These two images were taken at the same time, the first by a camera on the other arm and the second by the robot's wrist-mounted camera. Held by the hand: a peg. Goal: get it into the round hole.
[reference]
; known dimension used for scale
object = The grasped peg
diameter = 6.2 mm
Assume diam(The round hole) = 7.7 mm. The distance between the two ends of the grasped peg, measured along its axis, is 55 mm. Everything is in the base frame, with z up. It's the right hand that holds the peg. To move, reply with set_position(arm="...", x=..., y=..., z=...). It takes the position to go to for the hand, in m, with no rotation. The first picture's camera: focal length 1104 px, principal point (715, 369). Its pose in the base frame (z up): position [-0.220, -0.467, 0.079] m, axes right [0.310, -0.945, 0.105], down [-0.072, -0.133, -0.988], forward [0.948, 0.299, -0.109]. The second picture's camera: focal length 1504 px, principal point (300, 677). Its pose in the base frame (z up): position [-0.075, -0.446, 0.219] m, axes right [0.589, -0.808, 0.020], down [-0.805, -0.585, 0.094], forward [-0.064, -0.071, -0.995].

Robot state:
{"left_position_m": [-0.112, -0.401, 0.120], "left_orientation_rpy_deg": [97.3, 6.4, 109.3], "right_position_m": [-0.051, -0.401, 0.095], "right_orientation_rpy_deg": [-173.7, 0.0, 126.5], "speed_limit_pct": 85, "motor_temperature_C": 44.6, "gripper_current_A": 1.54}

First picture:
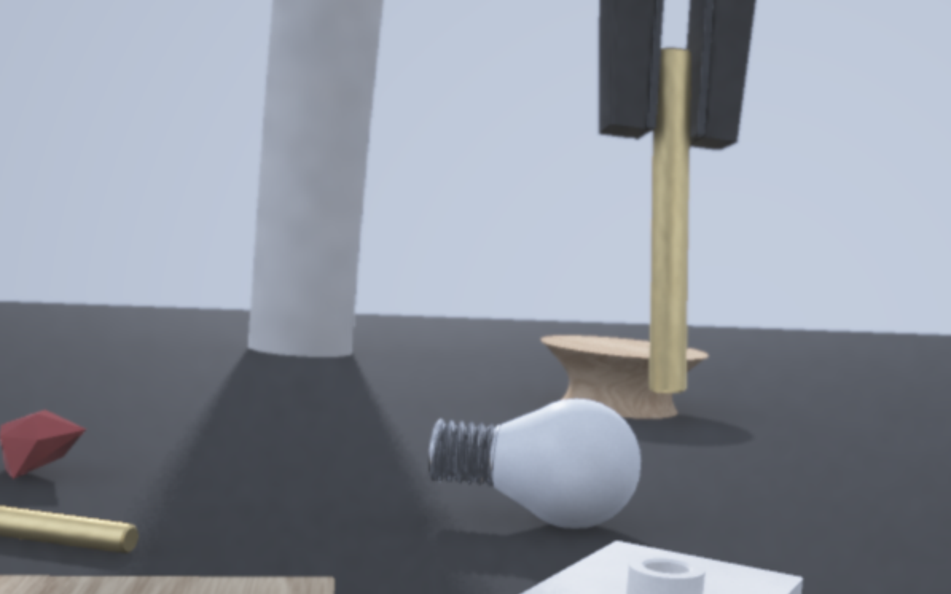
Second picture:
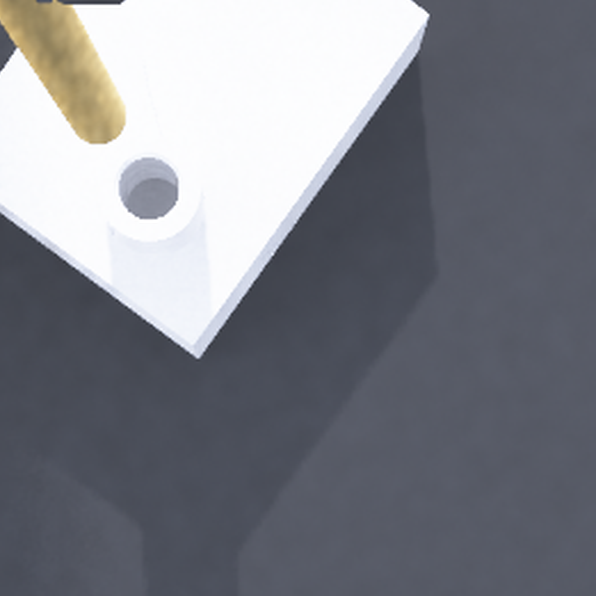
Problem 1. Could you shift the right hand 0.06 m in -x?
set_position(arm="right", x=-0.111, y=-0.401, z=0.095)

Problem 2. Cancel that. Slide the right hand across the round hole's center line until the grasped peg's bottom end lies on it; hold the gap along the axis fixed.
set_position(arm="right", x=-0.050, y=-0.404, z=0.095)
